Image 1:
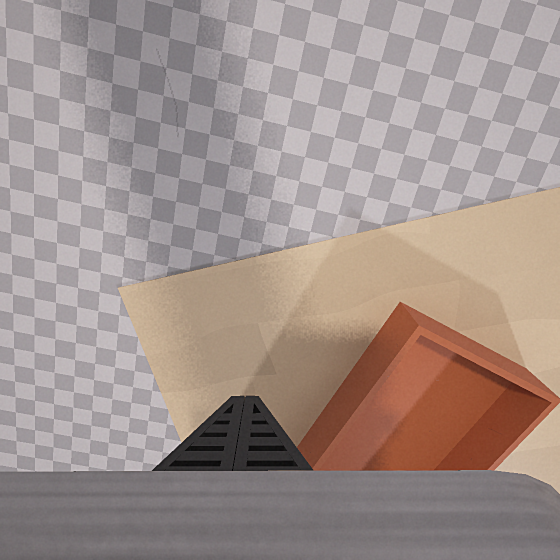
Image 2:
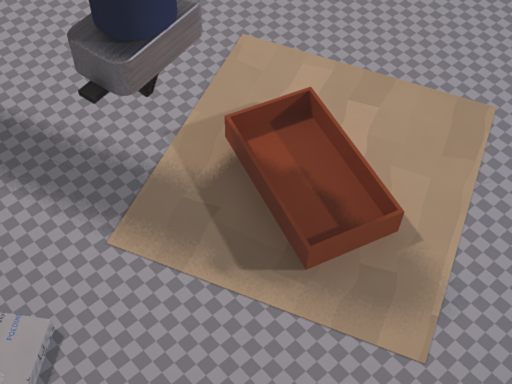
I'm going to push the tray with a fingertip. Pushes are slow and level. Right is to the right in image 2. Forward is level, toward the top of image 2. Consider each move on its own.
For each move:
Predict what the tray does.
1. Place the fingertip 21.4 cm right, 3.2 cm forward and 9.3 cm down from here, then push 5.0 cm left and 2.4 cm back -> It slides along with almost no turn.
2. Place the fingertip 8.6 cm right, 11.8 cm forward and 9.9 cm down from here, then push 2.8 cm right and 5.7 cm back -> It slides along with almost no turn.
